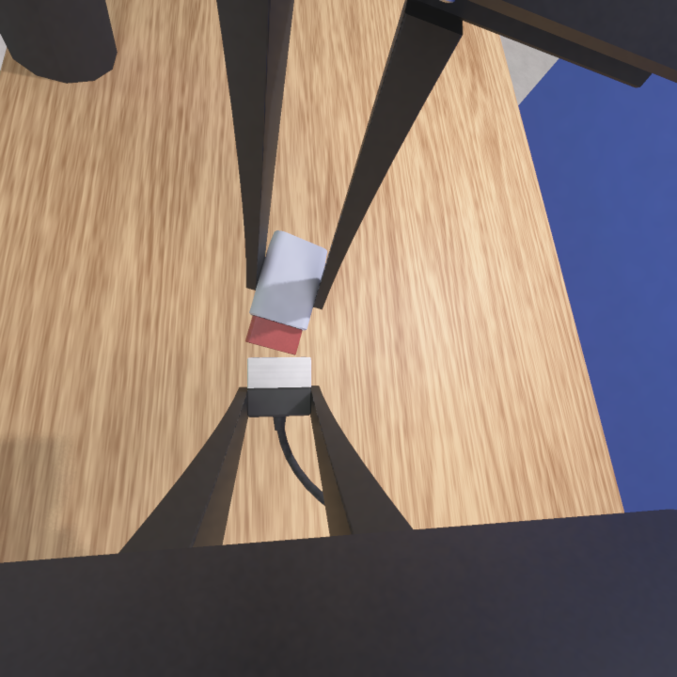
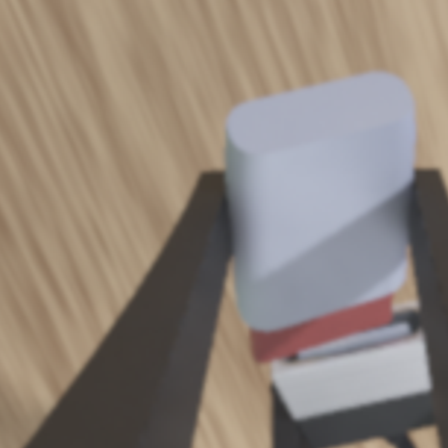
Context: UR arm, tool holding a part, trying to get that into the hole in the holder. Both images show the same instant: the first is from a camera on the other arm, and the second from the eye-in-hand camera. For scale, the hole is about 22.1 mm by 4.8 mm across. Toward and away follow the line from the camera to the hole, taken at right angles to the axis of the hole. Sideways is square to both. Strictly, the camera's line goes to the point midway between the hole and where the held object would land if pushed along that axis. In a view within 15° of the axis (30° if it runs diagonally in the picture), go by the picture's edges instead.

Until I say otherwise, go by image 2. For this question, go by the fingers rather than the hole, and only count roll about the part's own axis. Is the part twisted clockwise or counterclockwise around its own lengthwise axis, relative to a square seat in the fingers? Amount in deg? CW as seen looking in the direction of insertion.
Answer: Counterclockwise, 19°
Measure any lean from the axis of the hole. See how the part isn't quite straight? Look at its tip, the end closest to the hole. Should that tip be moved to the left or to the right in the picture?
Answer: Right
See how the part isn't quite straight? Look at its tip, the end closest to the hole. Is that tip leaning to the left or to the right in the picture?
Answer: Left
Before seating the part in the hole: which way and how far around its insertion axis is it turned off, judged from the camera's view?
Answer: counterclockwise 18°
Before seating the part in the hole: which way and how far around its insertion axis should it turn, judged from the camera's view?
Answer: clockwise 18°
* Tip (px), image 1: (270, 348)
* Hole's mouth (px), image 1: (279, 357)
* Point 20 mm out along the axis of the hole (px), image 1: (279, 309)
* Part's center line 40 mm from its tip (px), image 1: (296, 256)
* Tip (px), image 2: (322, 333)
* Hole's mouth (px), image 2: (351, 335)
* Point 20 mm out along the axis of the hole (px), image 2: (315, 256)
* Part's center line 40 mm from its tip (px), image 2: (322, 147)
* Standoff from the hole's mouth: 3.7 mm
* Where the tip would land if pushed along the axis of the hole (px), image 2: (328, 346)
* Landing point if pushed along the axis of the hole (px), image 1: (270, 357)
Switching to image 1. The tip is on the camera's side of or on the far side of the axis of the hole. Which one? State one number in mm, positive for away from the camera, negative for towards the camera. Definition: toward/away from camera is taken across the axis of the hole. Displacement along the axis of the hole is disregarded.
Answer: -1.0
